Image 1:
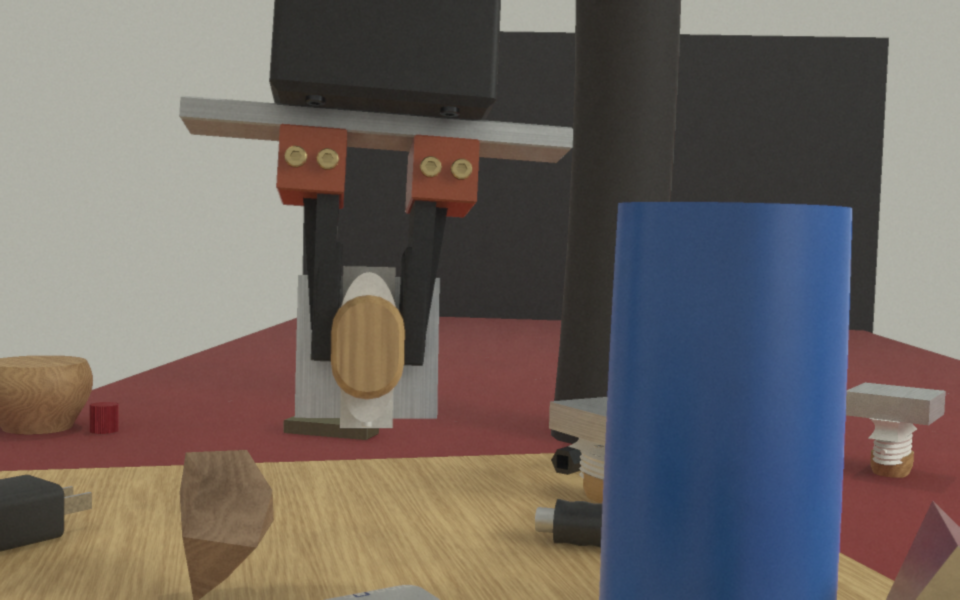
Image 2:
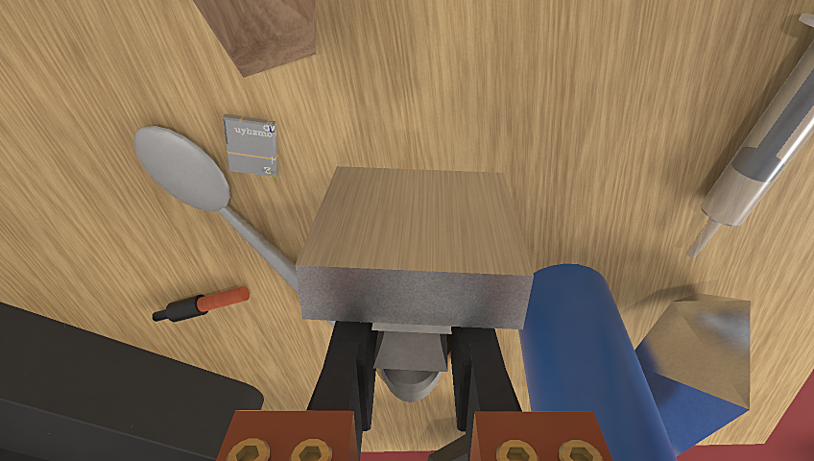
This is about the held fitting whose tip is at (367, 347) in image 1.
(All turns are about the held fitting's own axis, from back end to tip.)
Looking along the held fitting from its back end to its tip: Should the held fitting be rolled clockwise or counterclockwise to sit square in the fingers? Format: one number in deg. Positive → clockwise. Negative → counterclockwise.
-2
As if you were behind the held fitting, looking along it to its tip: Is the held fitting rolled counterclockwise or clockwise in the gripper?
Clockwise
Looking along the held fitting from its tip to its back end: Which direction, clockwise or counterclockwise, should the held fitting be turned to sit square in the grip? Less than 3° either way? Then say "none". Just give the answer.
none
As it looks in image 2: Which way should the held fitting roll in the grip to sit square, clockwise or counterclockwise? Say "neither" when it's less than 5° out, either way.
neither
